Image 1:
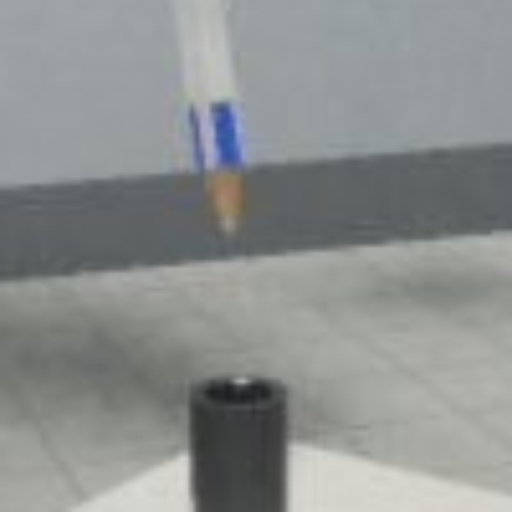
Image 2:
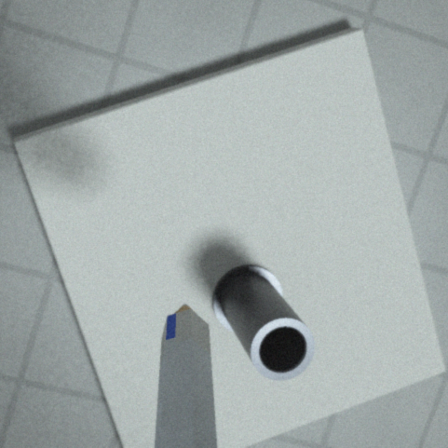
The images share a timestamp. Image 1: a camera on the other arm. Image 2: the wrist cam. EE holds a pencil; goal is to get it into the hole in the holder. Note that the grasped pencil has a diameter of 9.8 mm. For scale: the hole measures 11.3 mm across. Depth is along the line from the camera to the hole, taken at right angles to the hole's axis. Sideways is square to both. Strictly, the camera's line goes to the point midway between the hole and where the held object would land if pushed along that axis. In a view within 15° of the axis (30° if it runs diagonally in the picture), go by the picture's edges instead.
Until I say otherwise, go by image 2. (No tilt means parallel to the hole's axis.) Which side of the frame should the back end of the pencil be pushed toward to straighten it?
Right

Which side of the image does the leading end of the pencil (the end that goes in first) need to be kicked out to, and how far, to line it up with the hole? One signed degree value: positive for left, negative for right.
9°

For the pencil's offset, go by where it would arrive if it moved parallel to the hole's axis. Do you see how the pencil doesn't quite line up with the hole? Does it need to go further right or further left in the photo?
It needs to go further right.

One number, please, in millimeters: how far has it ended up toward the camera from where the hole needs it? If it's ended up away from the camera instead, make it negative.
+30.5 mm
